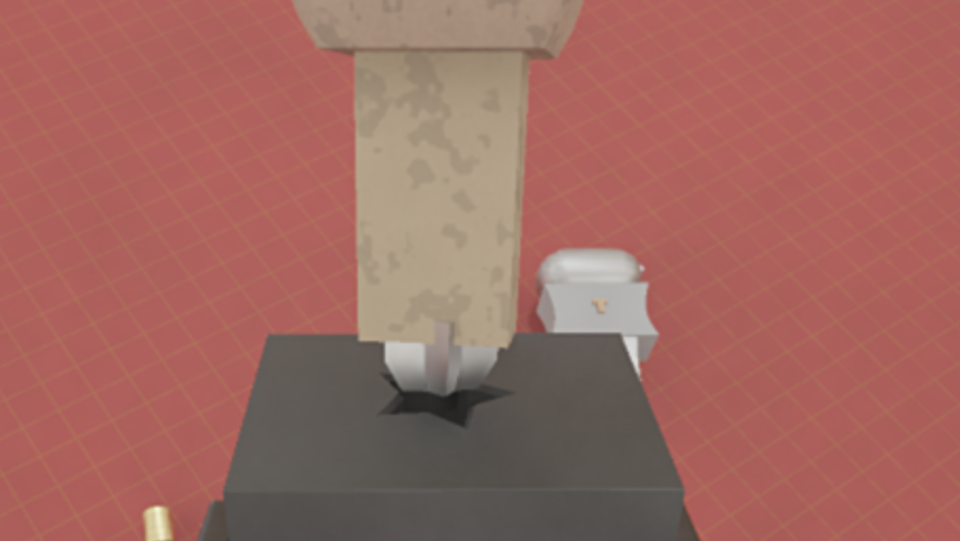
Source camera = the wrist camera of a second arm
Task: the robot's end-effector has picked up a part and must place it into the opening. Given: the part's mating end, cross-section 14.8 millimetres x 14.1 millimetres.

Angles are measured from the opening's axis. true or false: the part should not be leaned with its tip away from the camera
false
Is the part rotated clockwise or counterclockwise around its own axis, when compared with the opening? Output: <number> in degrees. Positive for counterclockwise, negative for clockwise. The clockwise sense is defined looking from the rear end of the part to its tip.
-11
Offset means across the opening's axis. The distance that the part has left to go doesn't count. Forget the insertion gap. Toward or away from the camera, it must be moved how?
Away from the camera
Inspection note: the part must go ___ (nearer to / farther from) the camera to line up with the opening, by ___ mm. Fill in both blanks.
Farther from, 1.9 mm
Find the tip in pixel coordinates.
(438, 386)
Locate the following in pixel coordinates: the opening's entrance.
(440, 393)
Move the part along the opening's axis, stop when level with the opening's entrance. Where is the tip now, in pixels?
(438, 399)
